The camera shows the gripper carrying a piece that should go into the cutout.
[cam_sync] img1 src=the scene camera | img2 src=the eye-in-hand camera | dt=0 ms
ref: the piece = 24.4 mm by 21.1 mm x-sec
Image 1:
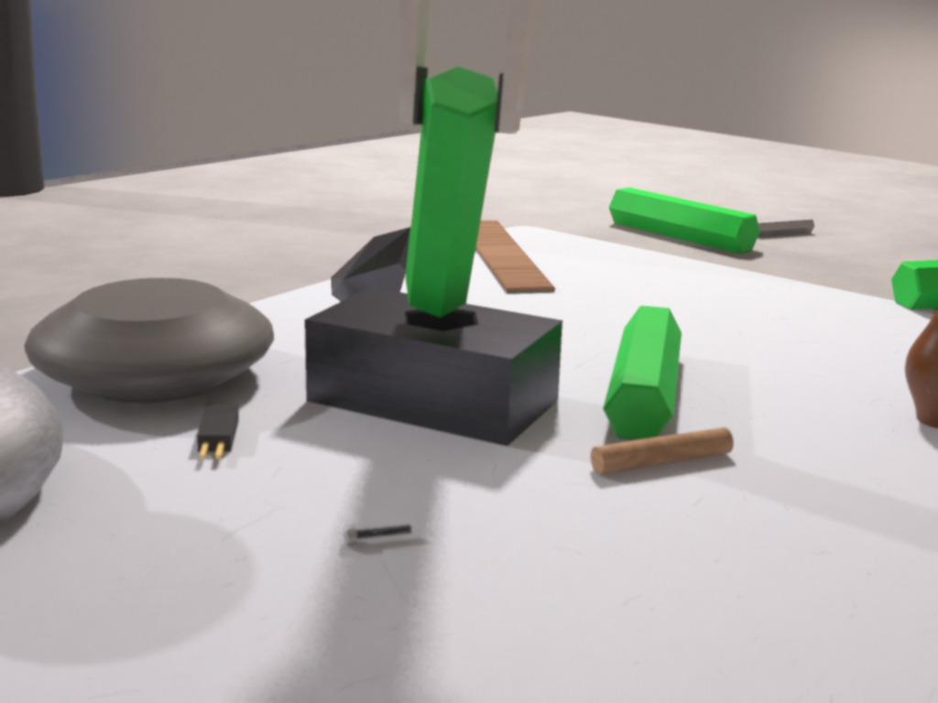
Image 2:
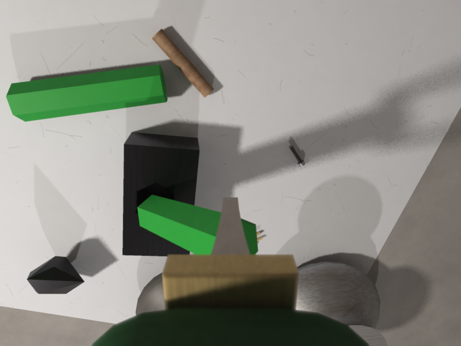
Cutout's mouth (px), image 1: (441, 318)
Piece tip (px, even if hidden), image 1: (435, 293)
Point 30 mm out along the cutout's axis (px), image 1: (442, 238)
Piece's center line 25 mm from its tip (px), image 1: (441, 246)
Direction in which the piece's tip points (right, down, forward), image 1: [-0.11, 0.62, 0.78]
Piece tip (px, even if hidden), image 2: (153, 212)
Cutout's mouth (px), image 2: (155, 203)
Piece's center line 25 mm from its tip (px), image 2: (169, 218)
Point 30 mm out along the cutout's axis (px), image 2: (150, 225)
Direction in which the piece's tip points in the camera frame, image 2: [-0.57, -0.04, 0.82]
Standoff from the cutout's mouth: 0.90 cm
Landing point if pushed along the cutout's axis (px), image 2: (154, 206)
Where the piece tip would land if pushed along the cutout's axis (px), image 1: (435, 316)
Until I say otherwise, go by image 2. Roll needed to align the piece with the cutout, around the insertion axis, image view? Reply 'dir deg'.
cw 7
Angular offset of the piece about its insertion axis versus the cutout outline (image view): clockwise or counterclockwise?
counterclockwise
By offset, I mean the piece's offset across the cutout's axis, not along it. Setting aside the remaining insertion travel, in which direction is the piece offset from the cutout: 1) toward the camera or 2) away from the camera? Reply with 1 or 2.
2
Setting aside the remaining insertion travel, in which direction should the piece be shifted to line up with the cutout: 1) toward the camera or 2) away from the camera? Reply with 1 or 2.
1
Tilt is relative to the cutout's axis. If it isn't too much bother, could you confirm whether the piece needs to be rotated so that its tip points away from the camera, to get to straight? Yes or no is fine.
No
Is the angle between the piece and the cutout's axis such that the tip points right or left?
Left
